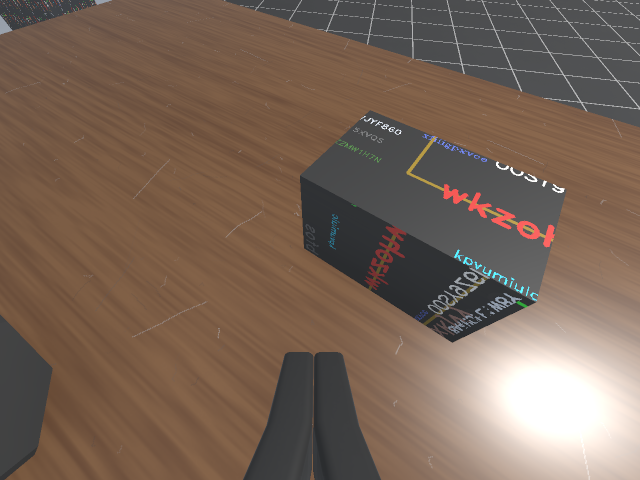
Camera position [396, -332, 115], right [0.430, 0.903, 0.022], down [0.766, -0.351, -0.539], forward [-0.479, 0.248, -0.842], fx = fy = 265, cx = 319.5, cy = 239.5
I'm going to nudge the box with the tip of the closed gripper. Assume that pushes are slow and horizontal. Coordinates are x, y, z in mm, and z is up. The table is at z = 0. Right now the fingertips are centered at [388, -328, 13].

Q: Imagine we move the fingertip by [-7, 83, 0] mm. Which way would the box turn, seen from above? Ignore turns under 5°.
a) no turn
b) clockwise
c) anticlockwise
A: c
